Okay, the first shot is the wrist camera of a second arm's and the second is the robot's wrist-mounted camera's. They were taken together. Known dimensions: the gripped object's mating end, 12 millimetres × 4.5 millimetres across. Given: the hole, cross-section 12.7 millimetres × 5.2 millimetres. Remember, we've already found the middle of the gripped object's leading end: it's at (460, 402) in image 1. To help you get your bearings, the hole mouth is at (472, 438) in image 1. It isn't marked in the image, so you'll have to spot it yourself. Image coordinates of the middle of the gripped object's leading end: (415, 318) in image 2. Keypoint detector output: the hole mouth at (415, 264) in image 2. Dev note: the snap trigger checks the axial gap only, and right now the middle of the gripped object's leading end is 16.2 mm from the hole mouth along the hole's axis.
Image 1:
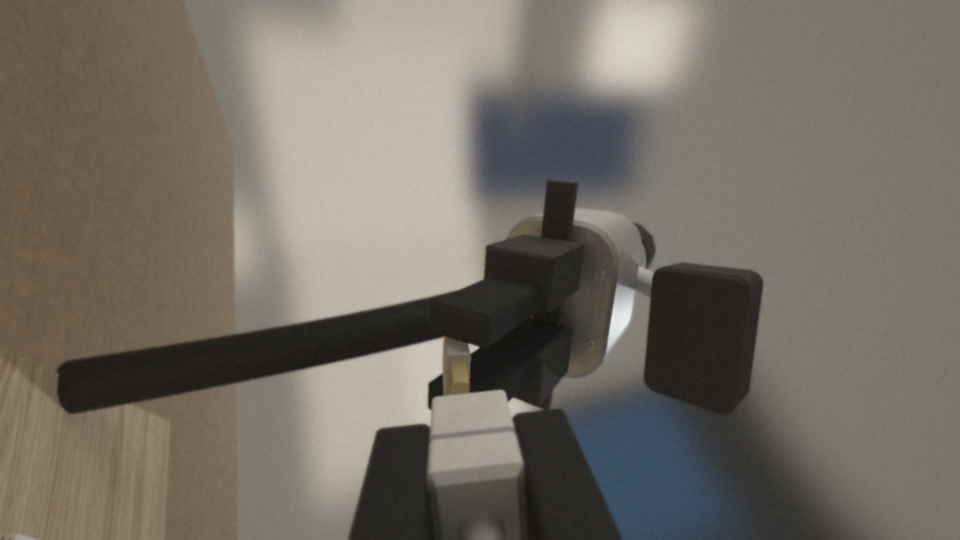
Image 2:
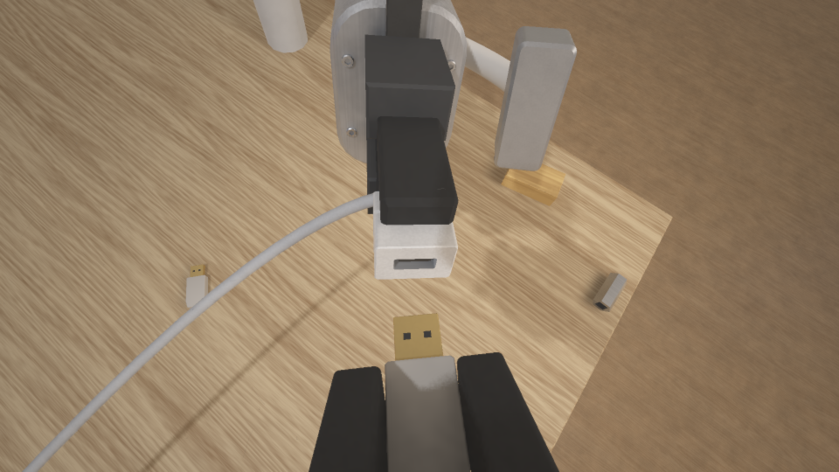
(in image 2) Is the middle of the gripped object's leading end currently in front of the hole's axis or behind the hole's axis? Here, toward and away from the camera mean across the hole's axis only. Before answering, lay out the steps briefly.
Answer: Image 2: tip at (415, 318), hole at (415, 264)
Image 1: tip at (460, 402), hole at (472, 438)
Let g be the gap along the axis, d the offset away from image 2's camera, and s the offset to the right in image 2
s ≈ -1.4 mm
In image 2 it looks 14.6 mm out along the axis: 0.82 g + 0.57 d = 14.6
In image 1 it looks -2.4 mm across the axis (right is positive): -0.99 d + 0.15 s = -2.4
Solving: g = 16.3 mm, d = 2.2 mm
Answer: Behind
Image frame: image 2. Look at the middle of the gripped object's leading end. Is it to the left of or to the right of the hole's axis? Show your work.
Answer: Tip at (415, 318), hole at (415, 264)
Gap along the axis ≈ 16.2 mm
Pushed straight in, it lands at (410, 268)
Its miss has a component of 4.8 px to the left
Scale that way ≈ 3.36 px/mm
Offset = 4.8 / 3.36 = 1.4 mm
Answer: Left
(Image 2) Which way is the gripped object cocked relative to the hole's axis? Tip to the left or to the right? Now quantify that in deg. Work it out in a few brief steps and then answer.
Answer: Tip at (415, 318)
30 mm back along its center line: (426, 444)
If it were straight, that would be at (428, 443)
The difference has a component of 2.2 px to the left
At about 4.56 px/mm, that's 2.2 / 4.56 = 0.5 mm
Its tail end leans asin(0.5 / 30) = 1° that way, so its tip points to the right
Answer: 1 degree right
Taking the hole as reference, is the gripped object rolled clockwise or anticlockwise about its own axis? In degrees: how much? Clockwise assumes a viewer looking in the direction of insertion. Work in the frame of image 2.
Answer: 8 degrees anticlockwise
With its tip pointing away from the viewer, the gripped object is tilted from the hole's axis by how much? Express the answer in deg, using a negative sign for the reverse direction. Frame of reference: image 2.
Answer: -2
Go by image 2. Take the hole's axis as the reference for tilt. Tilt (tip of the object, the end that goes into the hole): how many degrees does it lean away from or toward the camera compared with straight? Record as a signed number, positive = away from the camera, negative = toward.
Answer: -2°
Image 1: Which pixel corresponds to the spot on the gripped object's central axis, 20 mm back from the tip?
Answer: (455, 367)
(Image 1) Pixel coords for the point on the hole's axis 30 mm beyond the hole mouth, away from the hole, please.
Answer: (466, 372)
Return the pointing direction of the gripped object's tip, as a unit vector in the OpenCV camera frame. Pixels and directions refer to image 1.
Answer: [0.11, 0.25, -0.96]
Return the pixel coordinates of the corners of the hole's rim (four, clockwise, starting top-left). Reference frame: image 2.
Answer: (393, 259), (437, 258), (435, 268), (393, 269)
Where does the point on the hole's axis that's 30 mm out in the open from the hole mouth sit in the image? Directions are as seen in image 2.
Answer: (426, 365)
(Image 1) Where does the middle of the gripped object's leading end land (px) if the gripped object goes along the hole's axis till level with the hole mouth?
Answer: (462, 443)
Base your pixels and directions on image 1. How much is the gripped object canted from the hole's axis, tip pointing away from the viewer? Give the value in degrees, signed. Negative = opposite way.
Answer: -1
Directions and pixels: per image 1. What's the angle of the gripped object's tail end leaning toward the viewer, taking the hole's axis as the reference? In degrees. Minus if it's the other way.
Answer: -1
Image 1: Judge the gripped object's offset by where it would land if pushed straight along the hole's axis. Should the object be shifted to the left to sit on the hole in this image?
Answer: No
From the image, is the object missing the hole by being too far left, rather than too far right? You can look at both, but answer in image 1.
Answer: Yes
